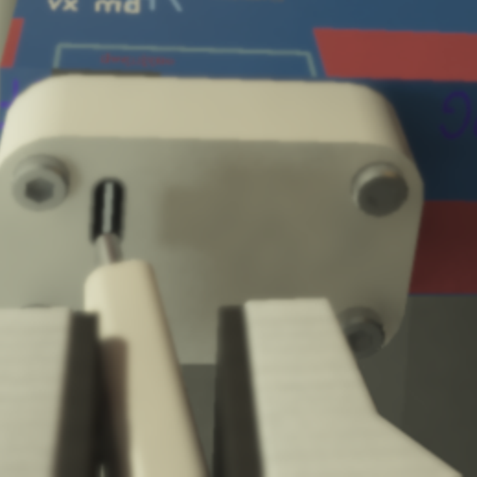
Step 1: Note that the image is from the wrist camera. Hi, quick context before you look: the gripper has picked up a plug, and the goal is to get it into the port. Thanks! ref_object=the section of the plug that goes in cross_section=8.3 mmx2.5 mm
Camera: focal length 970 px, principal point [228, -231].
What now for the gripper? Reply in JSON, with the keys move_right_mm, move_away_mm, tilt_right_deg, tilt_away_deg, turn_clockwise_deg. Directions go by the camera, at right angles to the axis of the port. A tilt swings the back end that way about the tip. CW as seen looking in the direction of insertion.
{"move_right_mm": -0.2, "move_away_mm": 0.1, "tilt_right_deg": -12, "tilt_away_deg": -1, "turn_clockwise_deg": 3}
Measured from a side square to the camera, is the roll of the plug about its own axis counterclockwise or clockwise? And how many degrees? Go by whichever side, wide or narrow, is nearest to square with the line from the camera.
Clockwise, 9.3°
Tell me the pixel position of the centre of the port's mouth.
[107, 213]
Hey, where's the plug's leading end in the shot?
[106, 263]
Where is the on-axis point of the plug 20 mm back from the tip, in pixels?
[146, 446]
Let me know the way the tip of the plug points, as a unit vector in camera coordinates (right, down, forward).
[-0.28, -0.31, 0.91]
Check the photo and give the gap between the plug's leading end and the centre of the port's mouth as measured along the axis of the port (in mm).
7.3 mm
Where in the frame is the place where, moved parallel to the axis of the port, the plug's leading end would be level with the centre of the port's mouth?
[109, 213]
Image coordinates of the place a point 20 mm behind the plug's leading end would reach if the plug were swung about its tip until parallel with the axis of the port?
[95, 448]
